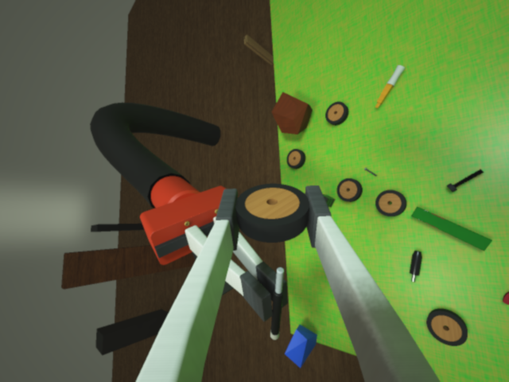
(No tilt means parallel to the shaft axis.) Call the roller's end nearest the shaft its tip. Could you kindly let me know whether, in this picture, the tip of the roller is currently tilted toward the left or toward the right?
The tip is tilted toward the right.
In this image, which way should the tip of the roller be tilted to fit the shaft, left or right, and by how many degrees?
Left, 4 degrees
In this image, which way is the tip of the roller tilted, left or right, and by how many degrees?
Right, 4 degrees
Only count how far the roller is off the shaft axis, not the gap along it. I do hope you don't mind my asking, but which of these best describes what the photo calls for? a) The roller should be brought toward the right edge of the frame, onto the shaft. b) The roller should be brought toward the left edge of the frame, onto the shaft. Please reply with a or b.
a
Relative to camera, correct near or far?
Near
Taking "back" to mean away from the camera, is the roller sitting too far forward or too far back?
too far back
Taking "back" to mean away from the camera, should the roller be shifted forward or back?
forward
